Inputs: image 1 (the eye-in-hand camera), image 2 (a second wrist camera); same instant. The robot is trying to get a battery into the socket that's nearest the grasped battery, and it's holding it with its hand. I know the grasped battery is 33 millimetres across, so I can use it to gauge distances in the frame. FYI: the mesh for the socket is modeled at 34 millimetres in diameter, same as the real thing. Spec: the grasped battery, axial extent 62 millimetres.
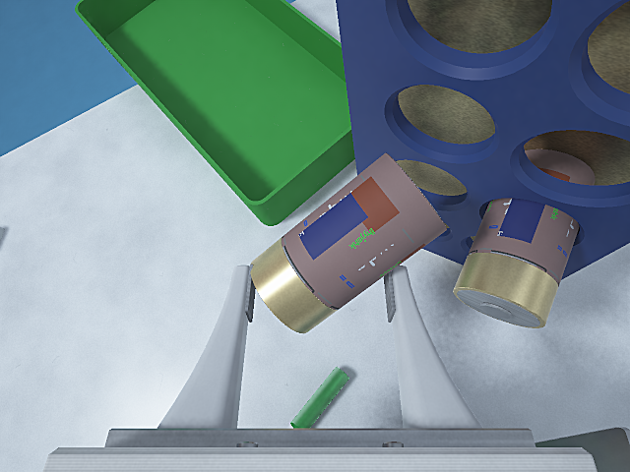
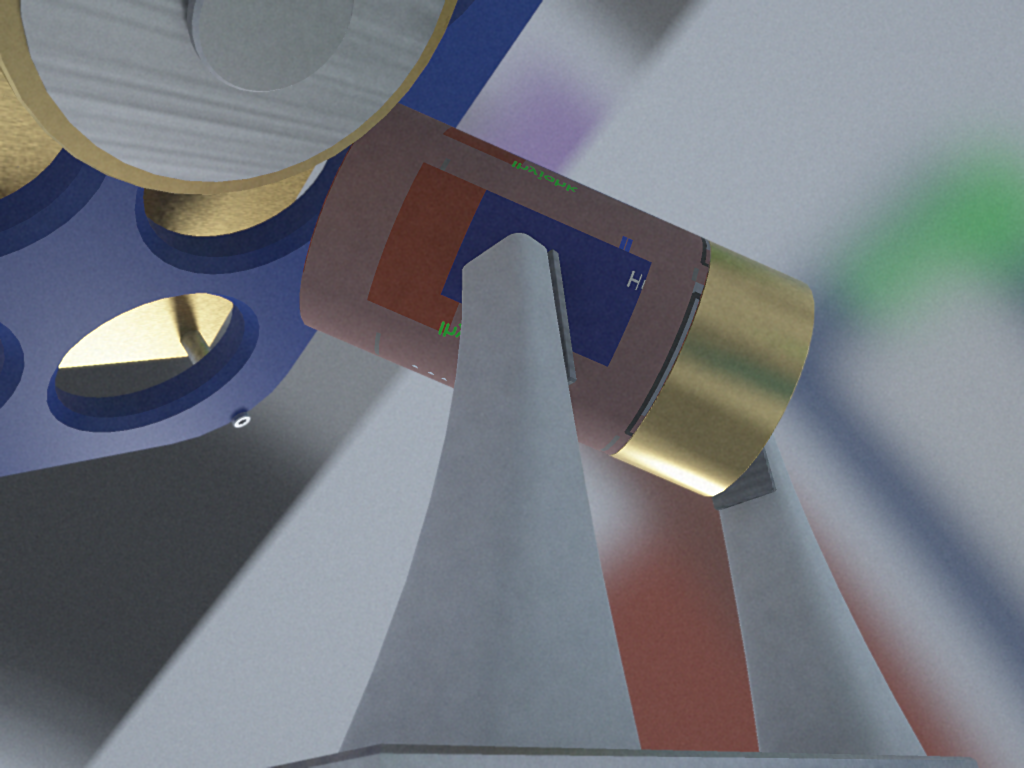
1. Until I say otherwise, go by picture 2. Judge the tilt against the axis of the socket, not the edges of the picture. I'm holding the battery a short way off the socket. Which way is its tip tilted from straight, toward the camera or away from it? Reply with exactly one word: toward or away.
toward
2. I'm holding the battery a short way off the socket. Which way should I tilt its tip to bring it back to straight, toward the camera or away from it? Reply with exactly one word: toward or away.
away
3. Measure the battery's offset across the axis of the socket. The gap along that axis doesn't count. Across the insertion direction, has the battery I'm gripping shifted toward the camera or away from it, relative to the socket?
It has shifted toward the camera.
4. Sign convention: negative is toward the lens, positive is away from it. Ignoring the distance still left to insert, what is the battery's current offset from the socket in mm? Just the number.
-6.9
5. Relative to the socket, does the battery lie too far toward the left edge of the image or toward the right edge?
It lies too far toward the right edge.
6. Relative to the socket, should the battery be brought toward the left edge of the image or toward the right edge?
It should be brought toward the left edge.
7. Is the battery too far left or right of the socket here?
right
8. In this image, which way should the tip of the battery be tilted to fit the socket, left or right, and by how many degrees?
Right, 31 degrees
